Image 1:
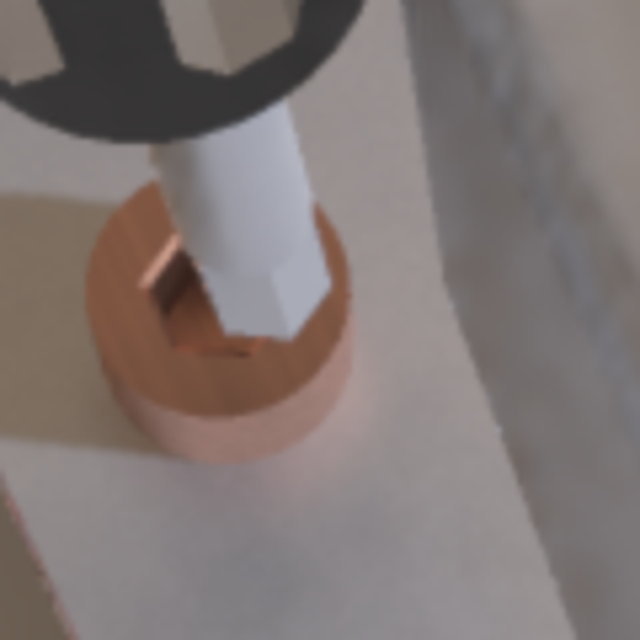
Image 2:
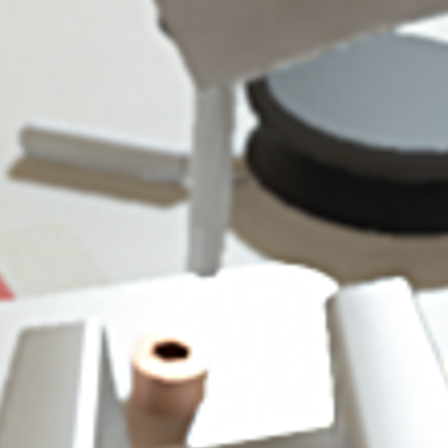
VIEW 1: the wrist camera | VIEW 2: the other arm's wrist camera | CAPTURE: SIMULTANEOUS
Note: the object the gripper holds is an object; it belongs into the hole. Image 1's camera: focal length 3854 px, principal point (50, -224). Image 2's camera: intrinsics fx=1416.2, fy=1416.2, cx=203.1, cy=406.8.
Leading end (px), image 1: (265, 282)
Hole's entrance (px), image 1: (217, 288)
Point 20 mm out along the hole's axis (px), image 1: (190, 152)
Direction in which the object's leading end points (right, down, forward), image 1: [0.15, 0.43, 0.89]
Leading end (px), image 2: (204, 272)
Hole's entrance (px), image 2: (171, 350)
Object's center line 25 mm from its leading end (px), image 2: (213, 130)
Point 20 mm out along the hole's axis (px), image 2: (178, 243)
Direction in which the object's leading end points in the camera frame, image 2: [-0.05, 0.74, 0.67]
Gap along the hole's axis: 13.4 mm
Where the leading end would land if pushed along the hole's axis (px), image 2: (198, 342)
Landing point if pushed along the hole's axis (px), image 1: (279, 366)

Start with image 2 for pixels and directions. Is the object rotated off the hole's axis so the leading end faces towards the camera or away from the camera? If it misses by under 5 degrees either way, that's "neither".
neither

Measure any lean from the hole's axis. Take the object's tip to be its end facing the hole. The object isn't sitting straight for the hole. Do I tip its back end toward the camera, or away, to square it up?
Away

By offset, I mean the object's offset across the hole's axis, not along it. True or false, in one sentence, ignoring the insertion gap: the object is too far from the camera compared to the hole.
True, it is too far from the camera.

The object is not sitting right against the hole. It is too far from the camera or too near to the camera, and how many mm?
Too far from the camera, by 2.7 mm.

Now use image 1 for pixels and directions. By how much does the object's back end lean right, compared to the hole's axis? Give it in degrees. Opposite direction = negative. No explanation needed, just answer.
-2.9

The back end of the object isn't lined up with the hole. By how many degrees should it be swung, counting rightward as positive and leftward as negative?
+2.9°
